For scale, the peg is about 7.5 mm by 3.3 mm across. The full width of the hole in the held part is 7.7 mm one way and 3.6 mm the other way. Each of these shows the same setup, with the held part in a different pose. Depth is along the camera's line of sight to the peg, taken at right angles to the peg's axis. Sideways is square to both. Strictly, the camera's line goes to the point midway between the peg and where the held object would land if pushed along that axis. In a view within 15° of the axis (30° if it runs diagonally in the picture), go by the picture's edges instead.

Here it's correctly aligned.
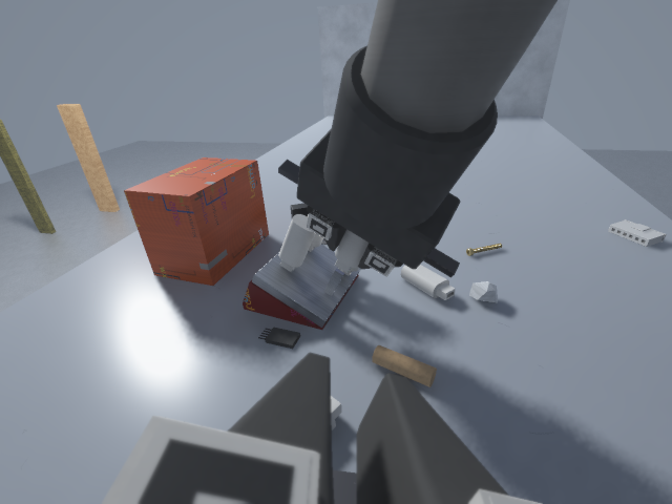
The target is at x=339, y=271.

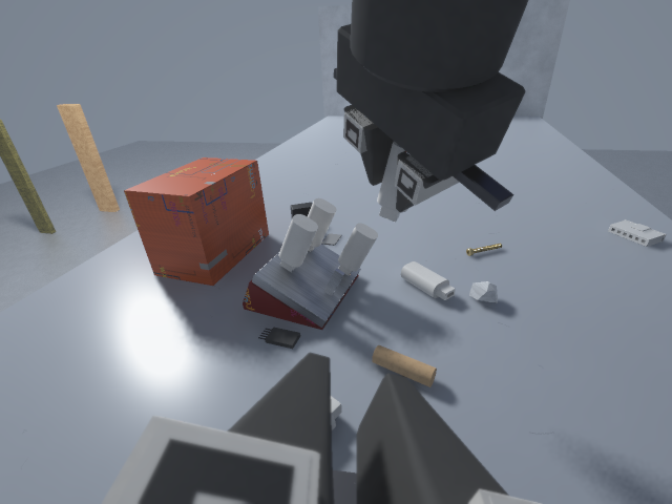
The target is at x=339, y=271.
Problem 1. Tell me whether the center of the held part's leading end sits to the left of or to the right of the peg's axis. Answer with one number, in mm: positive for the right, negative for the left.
10.9

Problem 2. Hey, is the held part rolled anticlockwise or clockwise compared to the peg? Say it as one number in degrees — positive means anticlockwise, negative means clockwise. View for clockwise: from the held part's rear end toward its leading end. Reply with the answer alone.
-1.1

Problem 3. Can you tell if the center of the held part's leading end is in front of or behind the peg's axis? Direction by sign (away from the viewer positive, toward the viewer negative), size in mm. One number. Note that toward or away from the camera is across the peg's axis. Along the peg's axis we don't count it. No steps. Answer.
-6.5

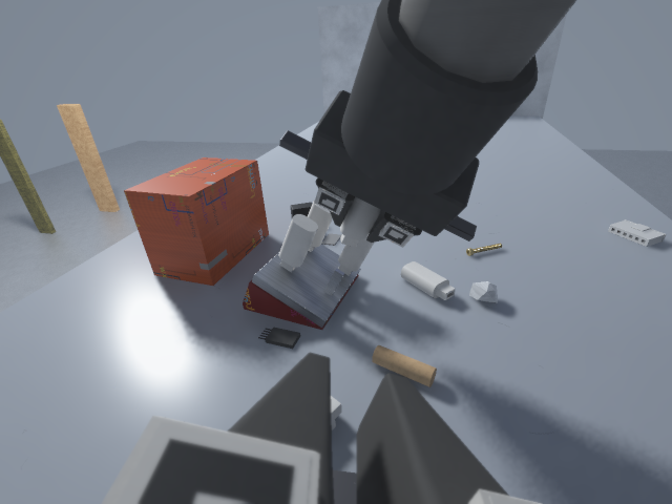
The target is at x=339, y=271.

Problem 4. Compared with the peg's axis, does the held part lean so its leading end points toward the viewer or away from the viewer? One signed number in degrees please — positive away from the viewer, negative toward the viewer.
0.0

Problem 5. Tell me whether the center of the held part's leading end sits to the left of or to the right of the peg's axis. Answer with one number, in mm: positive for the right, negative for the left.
-5.0

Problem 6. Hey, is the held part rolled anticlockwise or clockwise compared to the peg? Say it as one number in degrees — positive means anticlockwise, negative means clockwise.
28.4

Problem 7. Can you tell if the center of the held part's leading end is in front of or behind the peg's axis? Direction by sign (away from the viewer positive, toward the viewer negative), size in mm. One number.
2.8

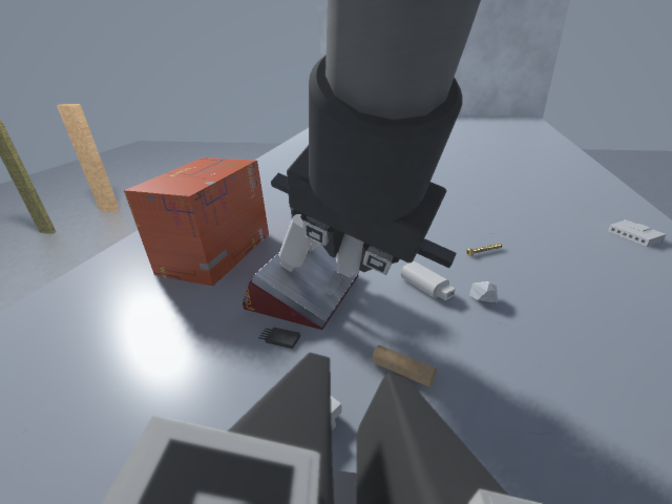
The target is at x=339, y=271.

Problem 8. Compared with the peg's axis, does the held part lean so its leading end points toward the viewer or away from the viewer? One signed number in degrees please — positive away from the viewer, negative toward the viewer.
-1.5

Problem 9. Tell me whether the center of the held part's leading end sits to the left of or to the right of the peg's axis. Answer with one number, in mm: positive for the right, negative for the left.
4.1

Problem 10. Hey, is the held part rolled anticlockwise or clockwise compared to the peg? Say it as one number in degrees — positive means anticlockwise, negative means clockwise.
0.0

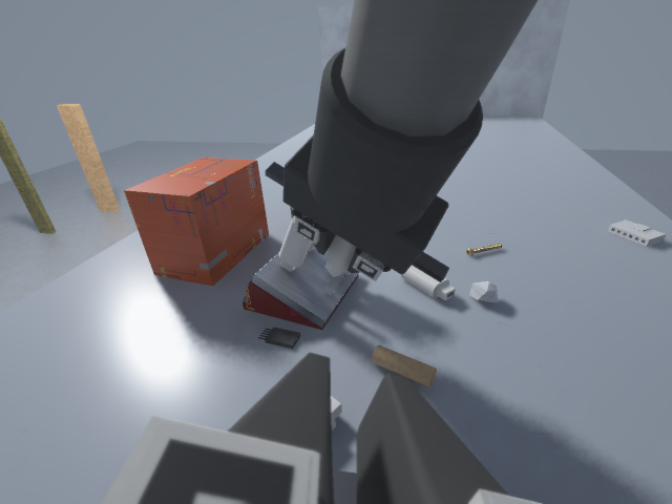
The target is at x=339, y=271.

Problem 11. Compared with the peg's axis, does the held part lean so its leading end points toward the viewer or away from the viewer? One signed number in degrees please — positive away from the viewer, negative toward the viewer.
-2.6

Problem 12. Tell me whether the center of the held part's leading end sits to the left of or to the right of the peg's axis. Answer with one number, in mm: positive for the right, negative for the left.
-5.3

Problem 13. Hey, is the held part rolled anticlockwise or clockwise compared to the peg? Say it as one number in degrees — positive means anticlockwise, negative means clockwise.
-26.1

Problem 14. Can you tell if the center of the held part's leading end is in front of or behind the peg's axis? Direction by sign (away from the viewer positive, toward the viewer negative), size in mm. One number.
-7.7

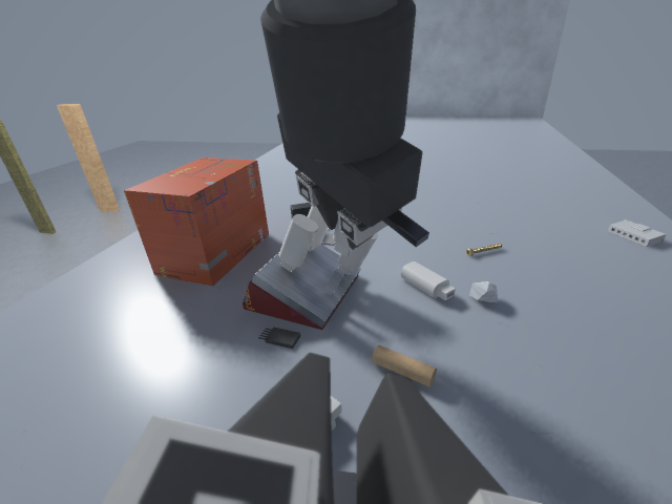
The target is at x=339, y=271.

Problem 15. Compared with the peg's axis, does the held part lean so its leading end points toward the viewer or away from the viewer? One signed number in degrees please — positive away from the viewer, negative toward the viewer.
-2.6

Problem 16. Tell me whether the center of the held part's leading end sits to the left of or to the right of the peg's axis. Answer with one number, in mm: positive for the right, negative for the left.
-5.7

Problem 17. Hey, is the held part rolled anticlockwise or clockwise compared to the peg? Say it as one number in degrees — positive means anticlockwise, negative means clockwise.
-2.2

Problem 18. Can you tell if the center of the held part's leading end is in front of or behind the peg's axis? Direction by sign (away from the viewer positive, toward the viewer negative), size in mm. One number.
0.5

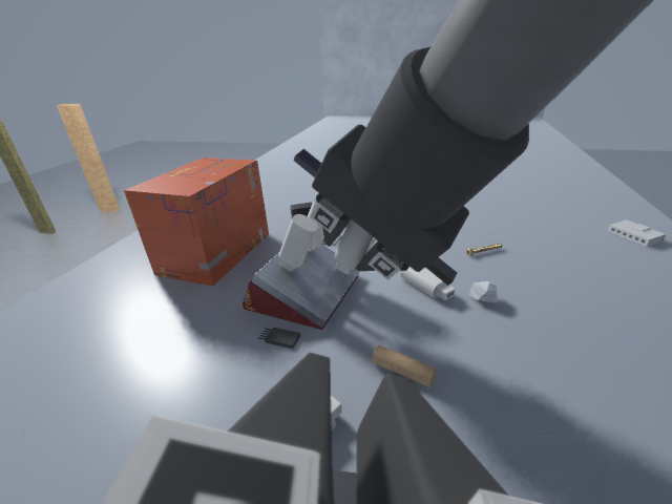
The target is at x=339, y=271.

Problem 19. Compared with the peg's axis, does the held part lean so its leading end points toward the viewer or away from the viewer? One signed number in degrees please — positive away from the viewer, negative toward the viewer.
-0.4

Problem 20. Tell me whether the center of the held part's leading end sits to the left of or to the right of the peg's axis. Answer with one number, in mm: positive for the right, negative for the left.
1.1

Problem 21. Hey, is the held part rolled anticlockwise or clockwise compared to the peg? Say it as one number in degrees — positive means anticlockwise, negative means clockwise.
-0.1

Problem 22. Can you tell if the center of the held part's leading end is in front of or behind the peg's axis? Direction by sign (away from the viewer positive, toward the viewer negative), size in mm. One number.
0.8

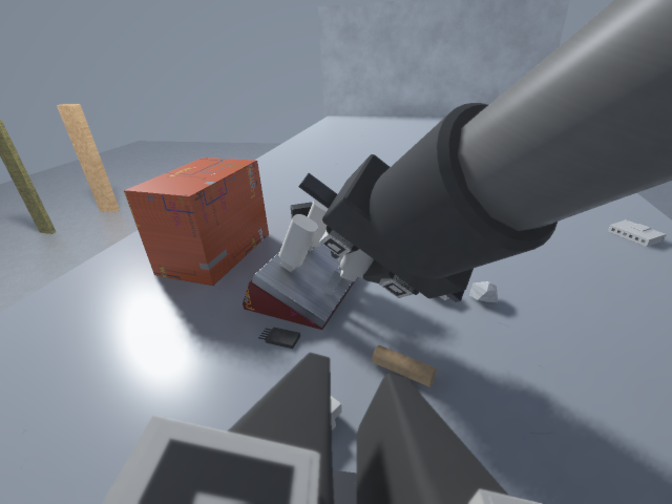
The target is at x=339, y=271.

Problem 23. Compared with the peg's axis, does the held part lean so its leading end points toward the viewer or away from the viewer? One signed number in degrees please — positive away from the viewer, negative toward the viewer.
1.7

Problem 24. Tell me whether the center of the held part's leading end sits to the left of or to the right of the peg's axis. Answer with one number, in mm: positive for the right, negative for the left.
7.0

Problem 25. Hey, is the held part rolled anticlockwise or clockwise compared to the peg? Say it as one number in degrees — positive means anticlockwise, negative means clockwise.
19.8

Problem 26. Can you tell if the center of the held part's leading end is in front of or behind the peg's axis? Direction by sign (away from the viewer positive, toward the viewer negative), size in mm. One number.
-0.8
